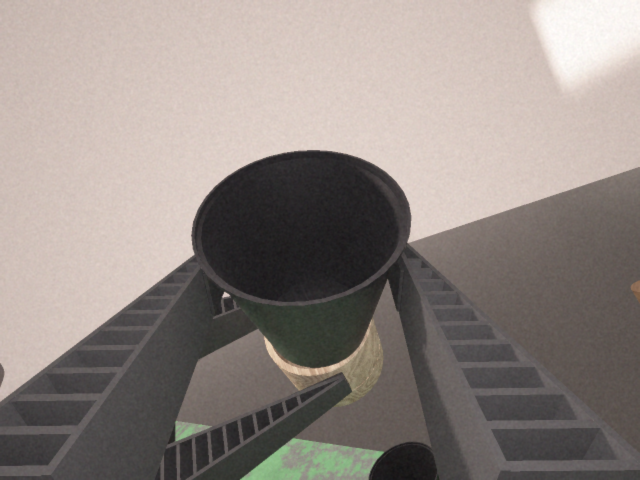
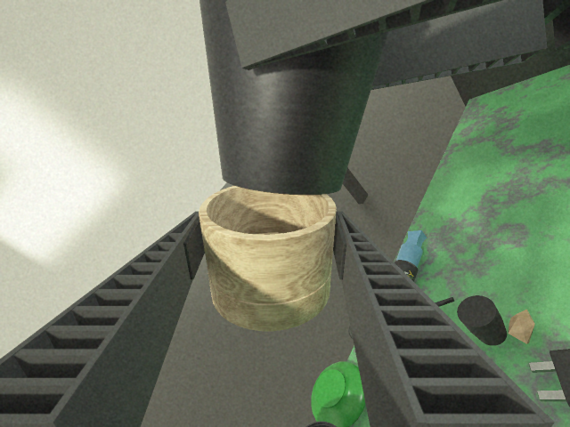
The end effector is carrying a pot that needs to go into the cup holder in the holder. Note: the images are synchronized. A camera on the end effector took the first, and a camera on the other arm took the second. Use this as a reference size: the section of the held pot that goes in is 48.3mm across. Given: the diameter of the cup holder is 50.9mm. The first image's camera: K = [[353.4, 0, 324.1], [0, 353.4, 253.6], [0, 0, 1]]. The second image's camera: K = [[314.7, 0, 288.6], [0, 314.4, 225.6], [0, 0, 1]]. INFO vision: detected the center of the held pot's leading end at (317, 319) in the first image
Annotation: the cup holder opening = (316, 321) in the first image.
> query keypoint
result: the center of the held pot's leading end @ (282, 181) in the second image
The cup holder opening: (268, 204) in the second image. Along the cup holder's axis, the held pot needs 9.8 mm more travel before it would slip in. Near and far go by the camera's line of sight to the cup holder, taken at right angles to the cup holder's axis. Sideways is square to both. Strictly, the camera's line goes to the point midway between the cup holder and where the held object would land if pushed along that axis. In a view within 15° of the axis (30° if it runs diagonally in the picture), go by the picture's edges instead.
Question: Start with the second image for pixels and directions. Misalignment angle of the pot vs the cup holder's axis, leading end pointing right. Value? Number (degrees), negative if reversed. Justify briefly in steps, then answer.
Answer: Leading end at (282, 181)
30 mm back along its center line: (288, 103)
If it were straight, that would be at (281, 103)
The difference has a component of 8.0 px right
At about 2.68 px/mm, that's 8.0 / 2.68 = 3.0 mm
Its back end leans asin(3.0 / 30) = 6° that way, so its leading end points left
Answer: -6
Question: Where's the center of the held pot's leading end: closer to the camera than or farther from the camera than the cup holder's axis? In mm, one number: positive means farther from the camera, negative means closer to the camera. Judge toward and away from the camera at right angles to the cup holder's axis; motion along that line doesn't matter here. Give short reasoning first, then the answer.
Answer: The second image: leading end at (282, 181), cup holder at (268, 204)
The first image: leading end at (317, 319), cup holder at (316, 321)
Let g be the gap along the axis, d the offset away from the second image's camera, and s the offset to the right in the second image
s ≈ 6.0 mm
In the second image it looks 9.4 mm out along the axis: 0.91 g + 0.41 d - 0.01 s = 9.4
In the first image it looks 0.9 mm across the axis (right is positive): 1.0 d - 0.07 s = 0.9
Solving: g = 9.8 mm, d = 1.3 mm
Answer: 1.3
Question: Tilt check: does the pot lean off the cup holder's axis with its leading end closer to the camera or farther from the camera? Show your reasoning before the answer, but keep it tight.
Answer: If it were straight, the pot would be seen about 70° from end-on
It's seen about 80° from end-on
Its back end leans 80 - 70 = 10° farther from the camera, so its leading end points closer to the camera
Answer: Closer
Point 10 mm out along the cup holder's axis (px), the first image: (310, 311)
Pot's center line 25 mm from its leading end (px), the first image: (312, 290)
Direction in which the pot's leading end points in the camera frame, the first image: [0.06, 0.64, 0.76]
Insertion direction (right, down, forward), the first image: [0.26, 0.64, 0.72]
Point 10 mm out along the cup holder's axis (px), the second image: (267, 182)
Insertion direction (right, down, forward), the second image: [0.00, 0.88, 0.48]
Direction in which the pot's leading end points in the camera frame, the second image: [-0.09, 0.95, 0.31]
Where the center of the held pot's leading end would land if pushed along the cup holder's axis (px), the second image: (282, 202)
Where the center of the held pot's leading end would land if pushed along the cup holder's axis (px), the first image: (322, 329)
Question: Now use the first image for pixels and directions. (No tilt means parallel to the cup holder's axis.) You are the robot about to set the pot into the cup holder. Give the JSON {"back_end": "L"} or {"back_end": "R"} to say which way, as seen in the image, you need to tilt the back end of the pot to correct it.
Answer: {"back_end": "L"}
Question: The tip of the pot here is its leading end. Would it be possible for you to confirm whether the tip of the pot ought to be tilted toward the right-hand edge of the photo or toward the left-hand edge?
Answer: It ought to be tilted toward the right-hand edge.
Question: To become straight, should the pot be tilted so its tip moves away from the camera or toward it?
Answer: It should be tilted so its tip moves toward the camera.
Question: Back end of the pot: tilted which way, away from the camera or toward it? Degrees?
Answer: Toward the camera, 6°
